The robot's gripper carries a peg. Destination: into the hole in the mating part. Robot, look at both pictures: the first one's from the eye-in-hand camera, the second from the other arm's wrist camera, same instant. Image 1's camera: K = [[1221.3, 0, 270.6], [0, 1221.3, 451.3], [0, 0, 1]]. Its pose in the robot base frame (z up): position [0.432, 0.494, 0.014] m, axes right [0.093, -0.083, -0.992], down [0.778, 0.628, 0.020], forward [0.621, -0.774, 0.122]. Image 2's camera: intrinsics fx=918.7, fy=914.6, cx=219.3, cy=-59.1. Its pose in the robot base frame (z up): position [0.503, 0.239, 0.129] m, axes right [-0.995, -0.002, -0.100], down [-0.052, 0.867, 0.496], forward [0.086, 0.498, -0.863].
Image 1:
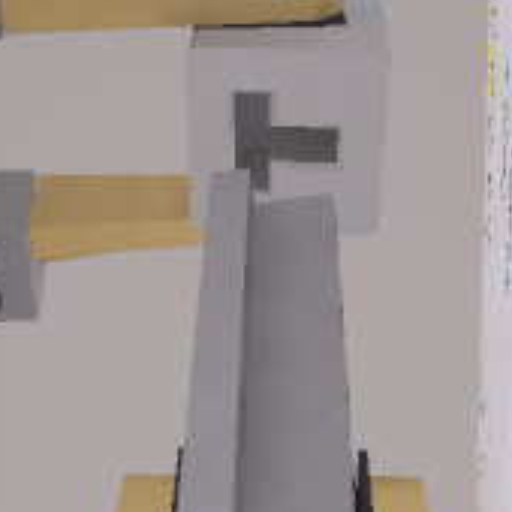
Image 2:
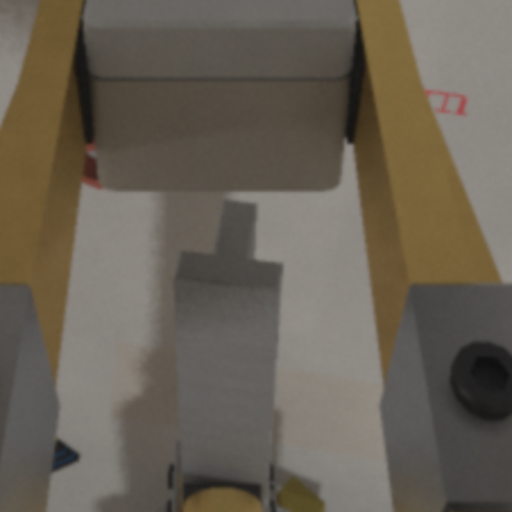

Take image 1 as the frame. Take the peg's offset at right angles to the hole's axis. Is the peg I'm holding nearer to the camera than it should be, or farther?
It's nearer than it should be.
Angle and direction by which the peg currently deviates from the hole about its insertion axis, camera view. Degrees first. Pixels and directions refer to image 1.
8° counterclockwise
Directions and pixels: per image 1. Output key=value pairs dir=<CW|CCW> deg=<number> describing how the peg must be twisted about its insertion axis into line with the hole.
dir=CW deg=8
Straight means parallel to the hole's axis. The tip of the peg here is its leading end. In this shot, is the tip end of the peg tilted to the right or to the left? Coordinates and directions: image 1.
It's tilted to the left.
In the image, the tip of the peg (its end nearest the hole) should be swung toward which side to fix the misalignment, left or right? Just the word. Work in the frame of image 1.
right
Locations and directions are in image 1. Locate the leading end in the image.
(277, 216)
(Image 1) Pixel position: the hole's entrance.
(285, 146)
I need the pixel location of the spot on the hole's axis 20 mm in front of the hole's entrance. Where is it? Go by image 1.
(278, 208)
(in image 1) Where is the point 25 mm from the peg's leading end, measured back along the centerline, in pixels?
(276, 318)
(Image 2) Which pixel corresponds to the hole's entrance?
(219, 108)
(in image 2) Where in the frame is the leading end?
(233, 239)
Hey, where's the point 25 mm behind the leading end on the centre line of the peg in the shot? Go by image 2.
(232, 336)
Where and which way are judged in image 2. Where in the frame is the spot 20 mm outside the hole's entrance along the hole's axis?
(219, 211)
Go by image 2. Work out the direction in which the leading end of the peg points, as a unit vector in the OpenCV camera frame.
[0.00, -0.83, -0.56]
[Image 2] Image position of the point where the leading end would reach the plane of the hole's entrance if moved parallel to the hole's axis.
(235, 107)
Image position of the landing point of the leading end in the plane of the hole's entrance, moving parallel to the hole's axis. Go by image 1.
(287, 133)
